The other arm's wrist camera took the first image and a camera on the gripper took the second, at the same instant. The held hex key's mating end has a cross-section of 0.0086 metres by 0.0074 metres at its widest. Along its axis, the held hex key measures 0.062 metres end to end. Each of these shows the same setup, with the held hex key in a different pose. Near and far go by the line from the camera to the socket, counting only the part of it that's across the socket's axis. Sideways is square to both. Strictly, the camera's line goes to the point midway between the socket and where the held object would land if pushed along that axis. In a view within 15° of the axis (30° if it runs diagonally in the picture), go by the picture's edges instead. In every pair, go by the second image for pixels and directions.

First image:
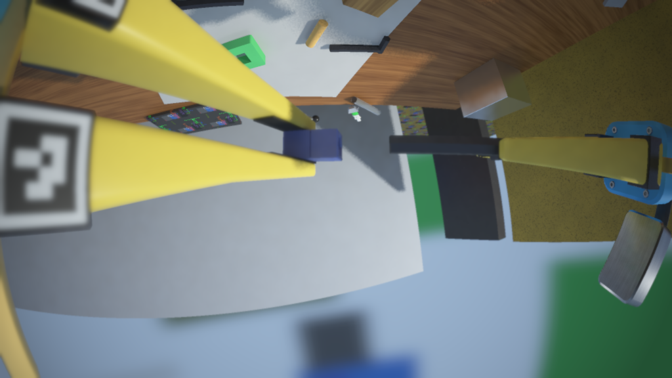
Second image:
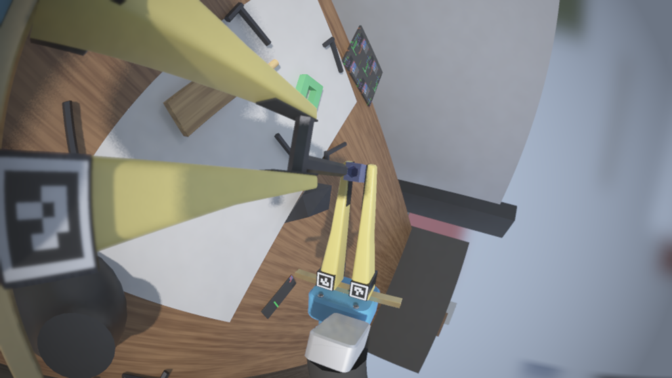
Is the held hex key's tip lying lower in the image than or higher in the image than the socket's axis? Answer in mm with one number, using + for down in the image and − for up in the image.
+0.1
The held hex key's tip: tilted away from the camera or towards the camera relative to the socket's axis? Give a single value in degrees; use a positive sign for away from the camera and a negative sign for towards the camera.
+0.1

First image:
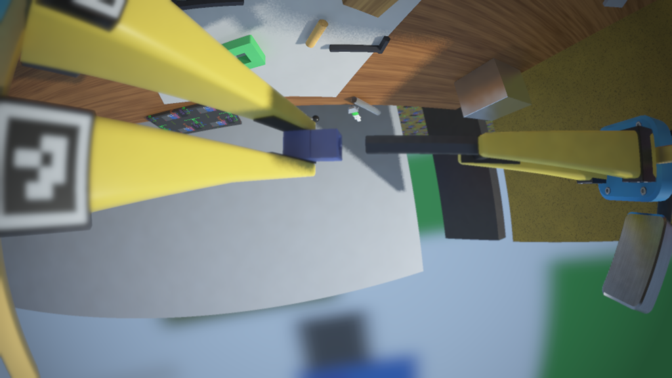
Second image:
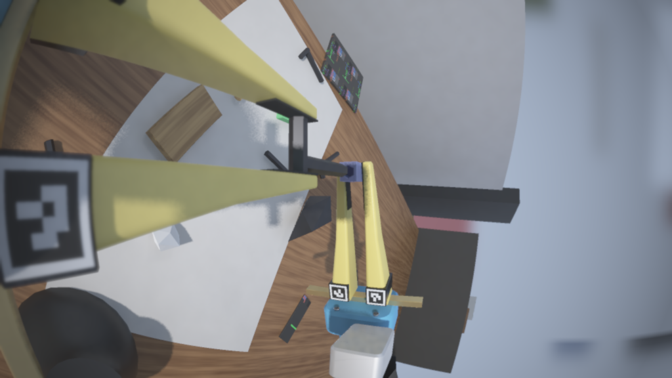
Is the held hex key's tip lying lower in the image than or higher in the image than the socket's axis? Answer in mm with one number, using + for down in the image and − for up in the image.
0.0
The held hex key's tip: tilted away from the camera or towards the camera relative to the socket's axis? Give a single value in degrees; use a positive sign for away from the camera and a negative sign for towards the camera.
0.0

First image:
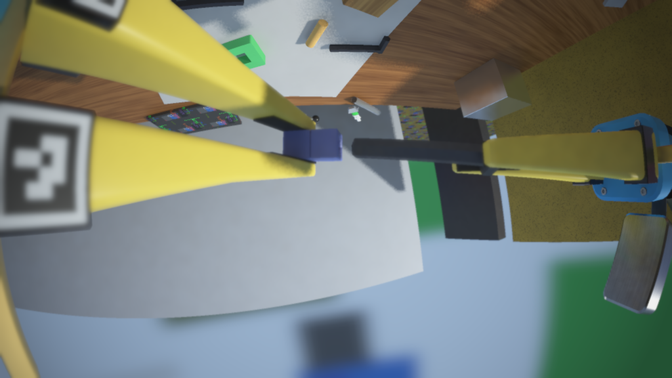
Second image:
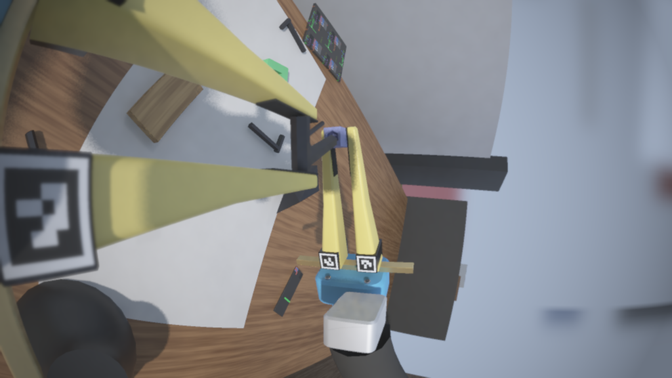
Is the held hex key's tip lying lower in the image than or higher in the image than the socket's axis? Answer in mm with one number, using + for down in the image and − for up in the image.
+2.7
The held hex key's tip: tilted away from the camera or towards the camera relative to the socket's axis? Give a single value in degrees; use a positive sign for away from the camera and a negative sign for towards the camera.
+7.6

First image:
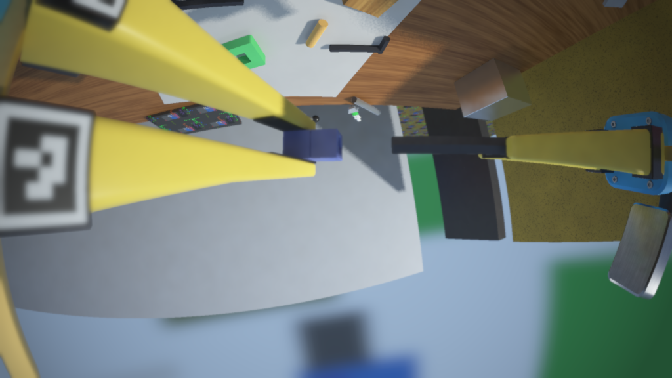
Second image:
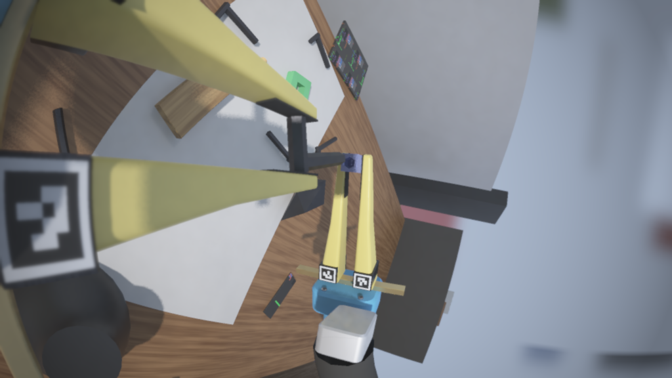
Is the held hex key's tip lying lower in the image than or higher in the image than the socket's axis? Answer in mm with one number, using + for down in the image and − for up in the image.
-1.5

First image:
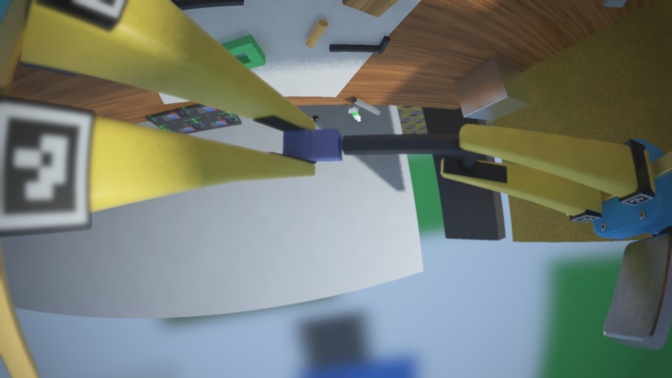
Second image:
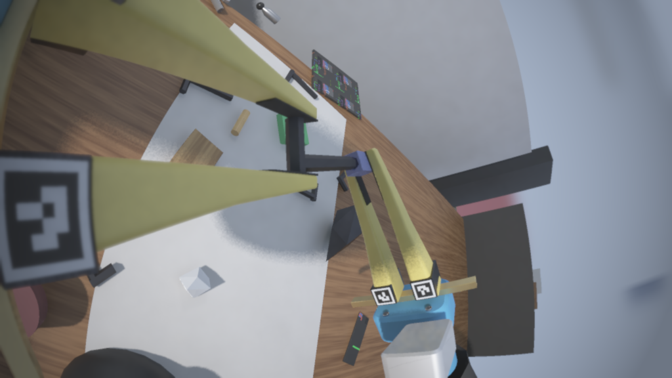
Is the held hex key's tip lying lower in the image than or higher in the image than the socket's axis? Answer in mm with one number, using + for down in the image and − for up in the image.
-0.1
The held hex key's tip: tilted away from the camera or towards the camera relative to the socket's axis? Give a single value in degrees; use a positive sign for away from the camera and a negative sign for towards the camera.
+0.7

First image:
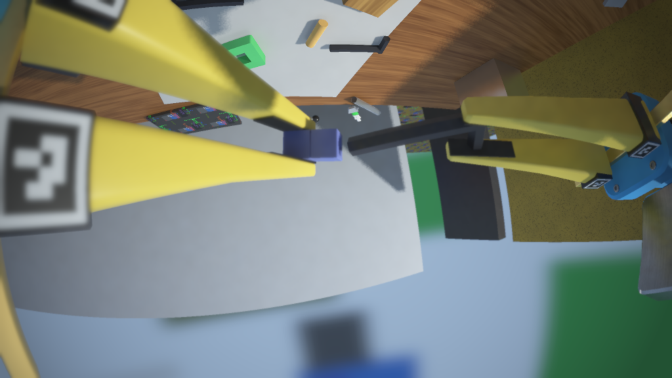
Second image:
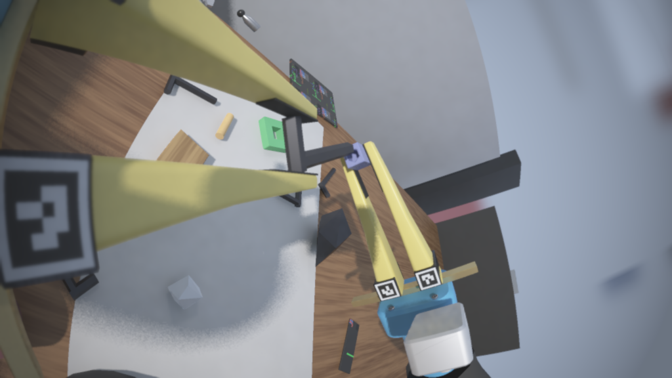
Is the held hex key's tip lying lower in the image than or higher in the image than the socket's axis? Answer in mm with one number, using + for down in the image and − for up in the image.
-3.0
